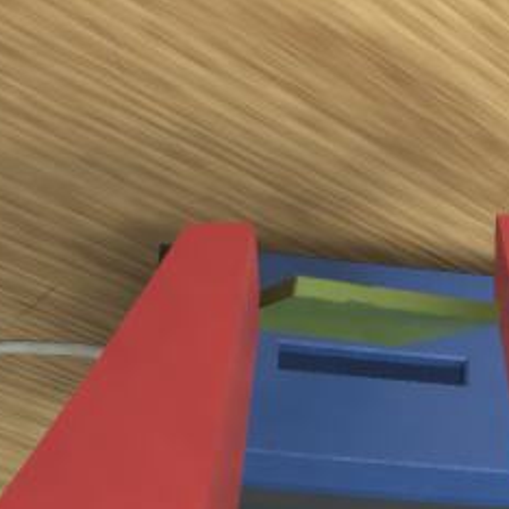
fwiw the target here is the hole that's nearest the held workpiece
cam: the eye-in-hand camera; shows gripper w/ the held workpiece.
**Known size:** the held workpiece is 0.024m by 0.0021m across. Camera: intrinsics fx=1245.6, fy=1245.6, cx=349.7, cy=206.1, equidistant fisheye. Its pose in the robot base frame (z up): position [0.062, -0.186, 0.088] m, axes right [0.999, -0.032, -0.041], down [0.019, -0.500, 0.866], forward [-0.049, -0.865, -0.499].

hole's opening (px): x=372, y=363
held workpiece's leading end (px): x=309, y=328
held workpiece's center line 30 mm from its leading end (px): x=397, y=302
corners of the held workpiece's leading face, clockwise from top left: x=220, y=308, x=396, y=331, x=394, y=346, x=218, y=324
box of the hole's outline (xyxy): [278, 341, 465, 383]
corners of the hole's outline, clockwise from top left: x=279, y=341, x=465, y=359, x=465, y=383, x=278, y=366
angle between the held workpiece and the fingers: 43 deg
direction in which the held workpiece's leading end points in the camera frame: [-0.34, 0.18, 0.92]
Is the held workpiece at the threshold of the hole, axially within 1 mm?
no
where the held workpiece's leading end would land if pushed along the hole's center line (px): x=303, y=348
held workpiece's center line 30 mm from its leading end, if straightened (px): x=342, y=215
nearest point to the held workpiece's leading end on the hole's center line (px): x=381, y=343
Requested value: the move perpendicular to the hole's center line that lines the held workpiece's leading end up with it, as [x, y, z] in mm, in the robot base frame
[9.3, -1.7, 1.1]
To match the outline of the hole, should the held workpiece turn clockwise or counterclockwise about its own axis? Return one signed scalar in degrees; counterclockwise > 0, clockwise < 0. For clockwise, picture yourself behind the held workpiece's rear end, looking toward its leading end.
-2
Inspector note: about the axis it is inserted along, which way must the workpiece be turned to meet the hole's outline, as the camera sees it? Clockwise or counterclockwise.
clockwise
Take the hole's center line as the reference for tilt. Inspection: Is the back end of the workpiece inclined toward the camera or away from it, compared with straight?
The back end is inclined 13° toward the camera.
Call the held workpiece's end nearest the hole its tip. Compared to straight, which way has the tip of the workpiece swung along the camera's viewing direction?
Away from the camera
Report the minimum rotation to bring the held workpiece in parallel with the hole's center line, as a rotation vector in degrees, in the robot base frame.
[-17, 3, 13]
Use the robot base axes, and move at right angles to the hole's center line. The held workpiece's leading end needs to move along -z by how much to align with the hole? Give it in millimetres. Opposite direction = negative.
-1
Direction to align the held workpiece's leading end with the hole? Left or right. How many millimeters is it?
right, 9 mm
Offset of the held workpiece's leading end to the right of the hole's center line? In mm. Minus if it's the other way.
-9
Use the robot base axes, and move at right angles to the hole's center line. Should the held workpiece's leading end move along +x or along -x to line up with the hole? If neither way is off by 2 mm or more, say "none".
+x
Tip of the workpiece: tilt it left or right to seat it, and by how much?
Right by 17°
